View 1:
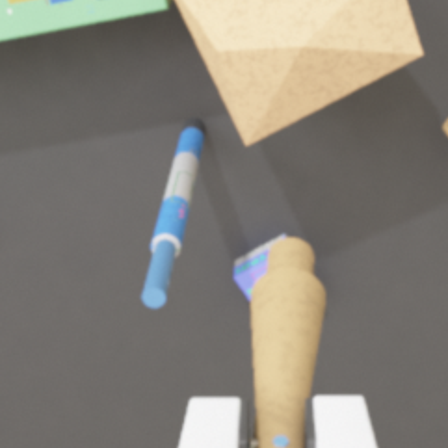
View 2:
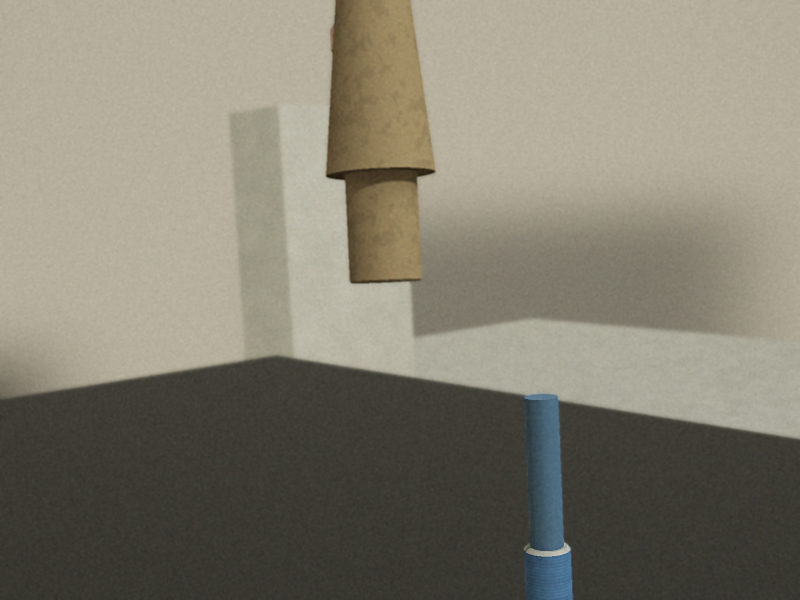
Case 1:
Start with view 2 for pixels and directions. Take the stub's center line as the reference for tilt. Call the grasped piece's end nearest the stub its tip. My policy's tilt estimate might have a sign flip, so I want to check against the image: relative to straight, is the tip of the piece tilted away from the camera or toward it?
The tip is tilted toward the camera.
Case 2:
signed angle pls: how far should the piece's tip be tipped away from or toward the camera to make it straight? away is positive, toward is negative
+6°
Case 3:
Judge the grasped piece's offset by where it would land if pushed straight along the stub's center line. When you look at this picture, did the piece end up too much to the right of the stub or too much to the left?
left
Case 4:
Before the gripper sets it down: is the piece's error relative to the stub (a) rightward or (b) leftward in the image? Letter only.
b
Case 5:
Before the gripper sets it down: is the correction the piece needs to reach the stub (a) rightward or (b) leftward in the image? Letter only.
a
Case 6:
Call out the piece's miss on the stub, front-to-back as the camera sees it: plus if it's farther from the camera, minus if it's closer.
-38 mm
